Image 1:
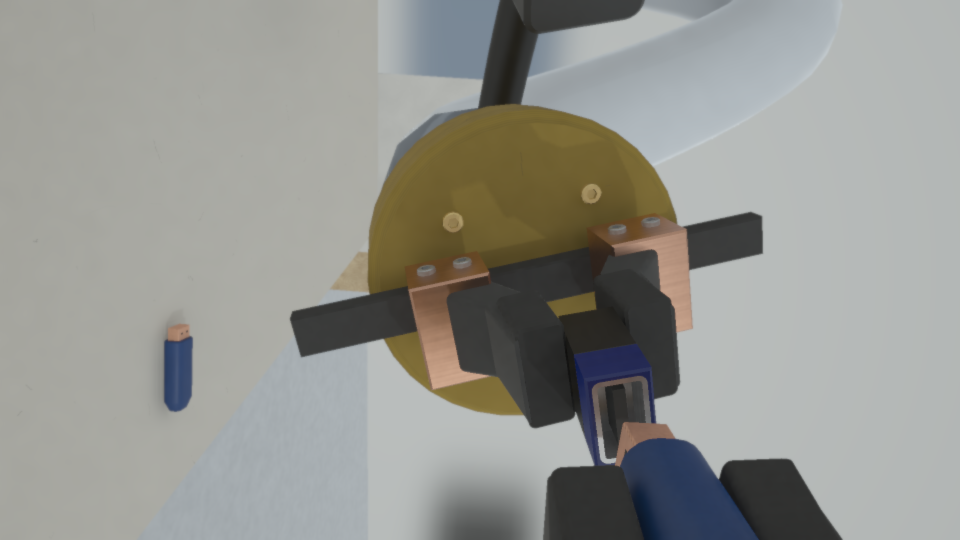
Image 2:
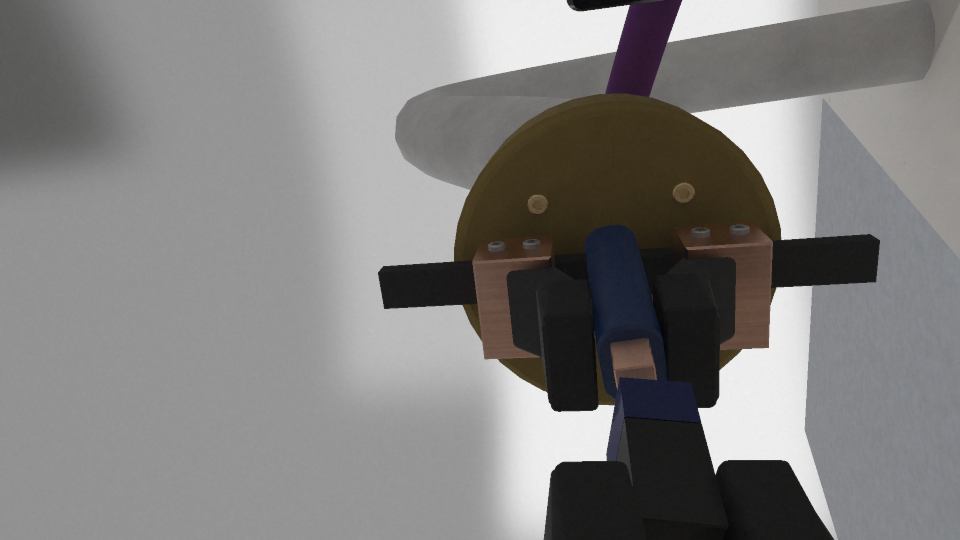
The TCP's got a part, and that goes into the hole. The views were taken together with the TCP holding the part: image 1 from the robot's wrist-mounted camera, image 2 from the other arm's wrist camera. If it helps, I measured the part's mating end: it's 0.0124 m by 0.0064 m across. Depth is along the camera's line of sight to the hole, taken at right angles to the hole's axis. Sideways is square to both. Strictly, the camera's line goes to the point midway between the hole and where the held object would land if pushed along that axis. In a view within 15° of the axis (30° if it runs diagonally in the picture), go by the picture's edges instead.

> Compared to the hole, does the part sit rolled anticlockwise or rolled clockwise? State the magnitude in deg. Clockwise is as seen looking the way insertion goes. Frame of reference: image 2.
15 degrees clockwise
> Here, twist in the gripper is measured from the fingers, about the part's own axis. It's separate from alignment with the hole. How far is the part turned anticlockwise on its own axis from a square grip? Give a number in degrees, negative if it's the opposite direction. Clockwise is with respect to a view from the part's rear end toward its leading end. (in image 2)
-6
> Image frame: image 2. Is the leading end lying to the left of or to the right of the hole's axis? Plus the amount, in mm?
0.6 mm left
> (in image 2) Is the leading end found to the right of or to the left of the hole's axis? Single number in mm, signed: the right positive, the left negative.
-0.6
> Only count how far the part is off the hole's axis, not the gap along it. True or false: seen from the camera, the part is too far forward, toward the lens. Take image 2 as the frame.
False
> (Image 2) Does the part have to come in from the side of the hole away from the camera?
Yes
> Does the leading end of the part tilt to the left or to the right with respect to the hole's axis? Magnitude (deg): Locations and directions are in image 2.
1 degree right
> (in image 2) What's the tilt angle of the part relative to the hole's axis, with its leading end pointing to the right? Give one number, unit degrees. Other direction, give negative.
1
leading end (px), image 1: (637, 460)
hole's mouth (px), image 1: (623, 420)
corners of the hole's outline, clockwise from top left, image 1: (596, 387), (641, 380), (648, 452), (605, 459)
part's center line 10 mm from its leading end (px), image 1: (661, 508)
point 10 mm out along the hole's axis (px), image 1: (642, 461)
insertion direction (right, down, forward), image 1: [-0.04, -0.32, 0.95]
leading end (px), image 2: (638, 396)
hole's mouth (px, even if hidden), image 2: (646, 418)
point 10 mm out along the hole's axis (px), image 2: (638, 373)
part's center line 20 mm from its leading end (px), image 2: (624, 322)
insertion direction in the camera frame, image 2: [-0.10, 0.53, -0.84]
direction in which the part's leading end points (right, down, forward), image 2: [-0.08, 0.53, -0.84]
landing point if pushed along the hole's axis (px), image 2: (643, 428)
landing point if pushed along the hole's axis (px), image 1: (624, 432)
